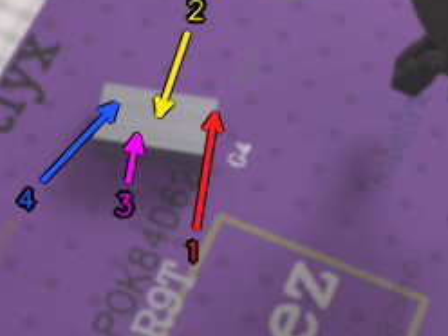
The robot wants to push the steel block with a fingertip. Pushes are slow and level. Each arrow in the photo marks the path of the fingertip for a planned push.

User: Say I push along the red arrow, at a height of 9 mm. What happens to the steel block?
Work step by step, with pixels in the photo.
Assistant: The push goes from [196, 227] to [214, 115].
In the photo, it goes mostly up.
The center of mass is at [154, 129].
The push's line passes right of the center of mass.
Pushing up, right of the center of mass, turns it counterclockwise.
Answer: It slides, and turns counterclockwise by about 50° (seen from above).
